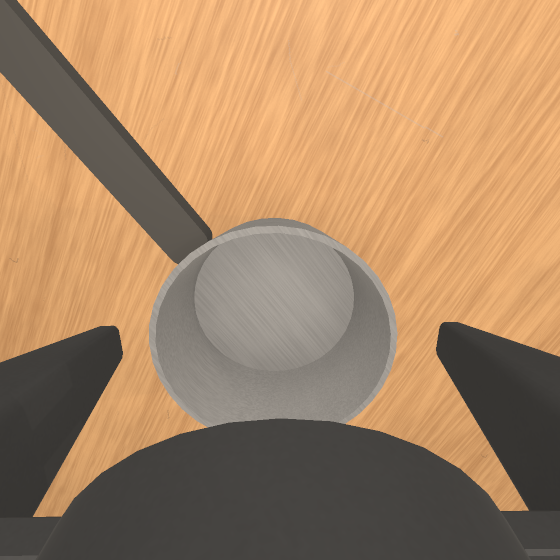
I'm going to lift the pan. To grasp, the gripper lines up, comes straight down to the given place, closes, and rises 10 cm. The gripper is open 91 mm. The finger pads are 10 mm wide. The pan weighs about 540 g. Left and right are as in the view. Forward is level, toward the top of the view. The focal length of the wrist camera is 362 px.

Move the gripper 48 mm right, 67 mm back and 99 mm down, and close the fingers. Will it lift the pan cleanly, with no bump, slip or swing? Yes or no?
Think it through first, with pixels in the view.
Open fingertips: (283, 355) and (432, 354)
Their height above the table: 43 mm
Way in: clear.
The fingers overlap it by 20 mm from their tips.
Width at the pads: 10 mm
Once gripped, the pads press on it about 15° from head-on.
Weight: about 540 g
Center of mass: (264, 305), 72 mm horizontally from the middle of where it's gripped
That's more twist than the pads can resist.
Answer: No

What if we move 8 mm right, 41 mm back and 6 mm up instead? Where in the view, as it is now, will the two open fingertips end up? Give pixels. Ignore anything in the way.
(158, 467) and (449, 463)

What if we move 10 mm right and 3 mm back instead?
(156, 349) and (470, 345)

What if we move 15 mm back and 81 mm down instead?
(189, 286) and (367, 284)

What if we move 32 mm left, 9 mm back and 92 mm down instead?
(133, 269) and (303, 268)
